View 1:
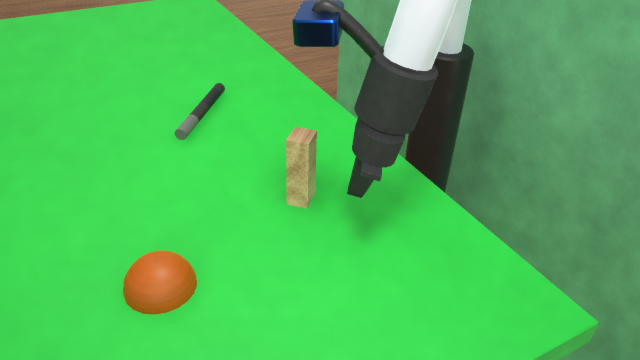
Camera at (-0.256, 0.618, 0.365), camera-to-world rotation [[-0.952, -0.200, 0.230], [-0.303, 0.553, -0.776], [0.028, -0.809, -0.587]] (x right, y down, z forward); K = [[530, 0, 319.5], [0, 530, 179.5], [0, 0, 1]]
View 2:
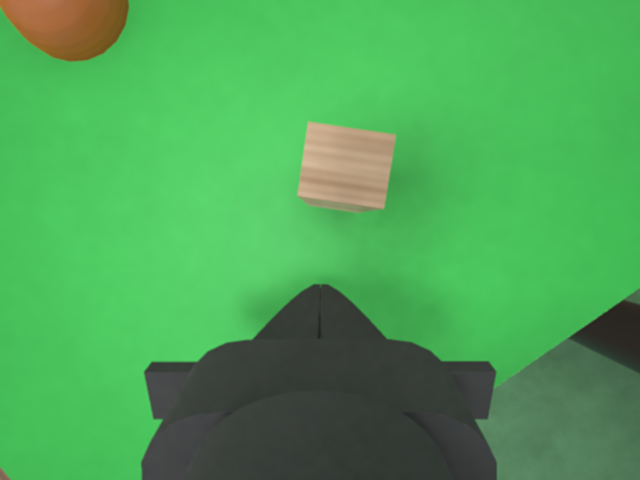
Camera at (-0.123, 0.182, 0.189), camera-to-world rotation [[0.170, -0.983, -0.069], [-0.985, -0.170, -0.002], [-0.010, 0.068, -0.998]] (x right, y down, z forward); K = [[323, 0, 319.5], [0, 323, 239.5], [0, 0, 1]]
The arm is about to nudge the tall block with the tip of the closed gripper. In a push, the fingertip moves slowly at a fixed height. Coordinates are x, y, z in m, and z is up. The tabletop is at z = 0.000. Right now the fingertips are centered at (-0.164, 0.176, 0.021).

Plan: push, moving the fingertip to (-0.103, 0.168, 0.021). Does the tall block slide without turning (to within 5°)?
No.

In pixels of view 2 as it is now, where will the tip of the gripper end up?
(355, 184)

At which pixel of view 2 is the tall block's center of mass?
(339, 180)

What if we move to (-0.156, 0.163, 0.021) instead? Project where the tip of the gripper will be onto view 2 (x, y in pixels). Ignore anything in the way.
(347, 286)

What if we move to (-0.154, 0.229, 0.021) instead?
(224, 262)
